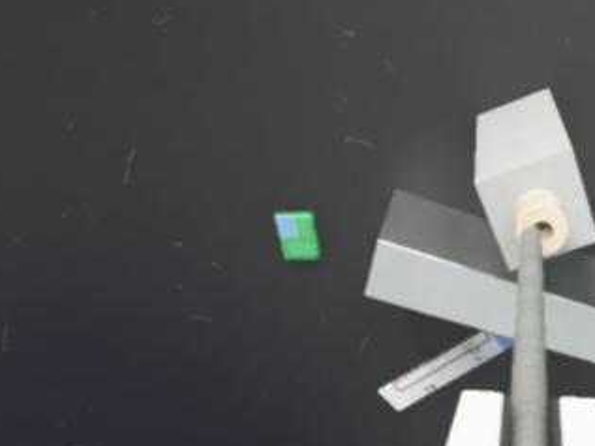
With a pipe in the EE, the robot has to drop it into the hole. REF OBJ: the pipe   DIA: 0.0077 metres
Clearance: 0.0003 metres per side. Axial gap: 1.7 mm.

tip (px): [530, 236]
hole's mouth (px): [542, 231]
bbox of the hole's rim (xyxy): [531, 220, 553, 242]
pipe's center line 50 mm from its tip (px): [530, 291]
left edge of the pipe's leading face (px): [520, 238]
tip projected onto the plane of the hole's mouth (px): [530, 234]
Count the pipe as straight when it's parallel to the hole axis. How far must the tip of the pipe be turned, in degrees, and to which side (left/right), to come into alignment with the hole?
2.8 degrees, left
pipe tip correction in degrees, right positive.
-2.8
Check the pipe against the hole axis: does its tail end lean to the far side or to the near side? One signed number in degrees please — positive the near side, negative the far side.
5.4
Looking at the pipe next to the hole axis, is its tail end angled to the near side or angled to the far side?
near side
